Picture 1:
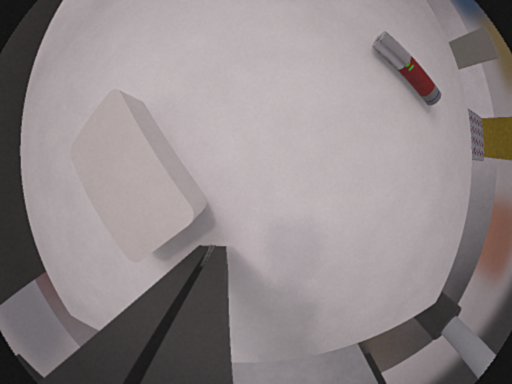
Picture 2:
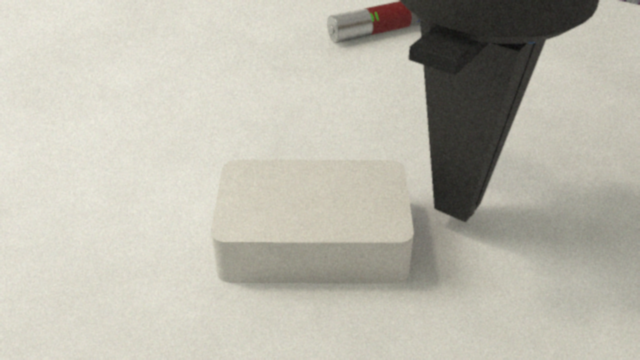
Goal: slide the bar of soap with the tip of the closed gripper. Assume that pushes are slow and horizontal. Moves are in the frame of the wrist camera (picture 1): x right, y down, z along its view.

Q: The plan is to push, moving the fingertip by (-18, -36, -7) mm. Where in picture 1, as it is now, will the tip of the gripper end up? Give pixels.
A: (177, 193)

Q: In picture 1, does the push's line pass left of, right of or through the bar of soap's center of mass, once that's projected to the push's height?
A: Right of it

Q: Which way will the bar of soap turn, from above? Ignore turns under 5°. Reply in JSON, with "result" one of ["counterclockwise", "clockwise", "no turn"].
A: {"result": "counterclockwise"}
